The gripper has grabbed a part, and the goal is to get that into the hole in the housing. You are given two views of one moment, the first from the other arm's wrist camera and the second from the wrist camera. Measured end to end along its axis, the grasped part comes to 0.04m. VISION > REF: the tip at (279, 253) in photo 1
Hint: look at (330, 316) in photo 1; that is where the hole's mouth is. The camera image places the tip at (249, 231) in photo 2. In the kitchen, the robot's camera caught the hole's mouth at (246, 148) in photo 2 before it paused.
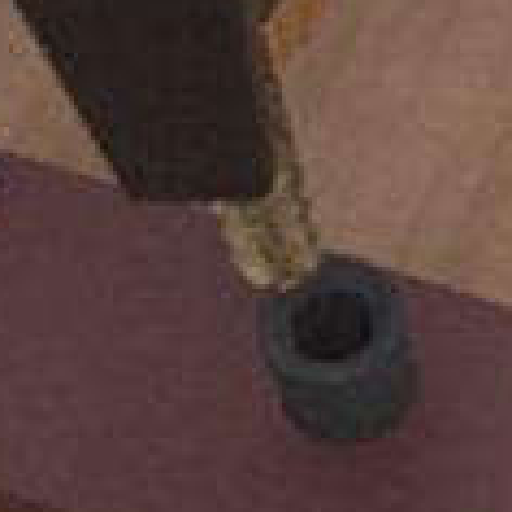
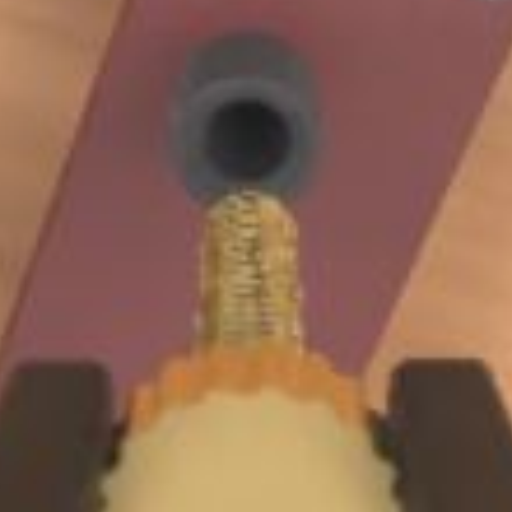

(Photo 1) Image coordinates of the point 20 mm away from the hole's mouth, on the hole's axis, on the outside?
(296, 192)

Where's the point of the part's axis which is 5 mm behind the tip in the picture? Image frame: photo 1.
(269, 221)

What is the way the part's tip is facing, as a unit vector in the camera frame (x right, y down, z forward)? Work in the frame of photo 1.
[0.04, 0.46, 0.89]

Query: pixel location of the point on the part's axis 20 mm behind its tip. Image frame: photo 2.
(249, 354)

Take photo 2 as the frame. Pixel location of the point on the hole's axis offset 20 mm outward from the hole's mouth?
(246, 249)

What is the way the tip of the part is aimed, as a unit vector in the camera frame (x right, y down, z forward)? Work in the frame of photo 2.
[-0.03, -0.33, 0.94]

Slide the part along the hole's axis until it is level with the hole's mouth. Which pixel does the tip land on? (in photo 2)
(249, 177)

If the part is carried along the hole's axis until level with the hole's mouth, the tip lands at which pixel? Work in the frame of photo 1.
(298, 319)

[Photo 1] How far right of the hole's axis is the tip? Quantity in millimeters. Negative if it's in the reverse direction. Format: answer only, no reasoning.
-2.9

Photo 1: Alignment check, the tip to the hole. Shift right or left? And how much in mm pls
2.9 mm right

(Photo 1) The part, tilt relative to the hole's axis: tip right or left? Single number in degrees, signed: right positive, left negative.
0.0

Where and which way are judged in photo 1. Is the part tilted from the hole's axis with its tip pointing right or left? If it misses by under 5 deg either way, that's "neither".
neither
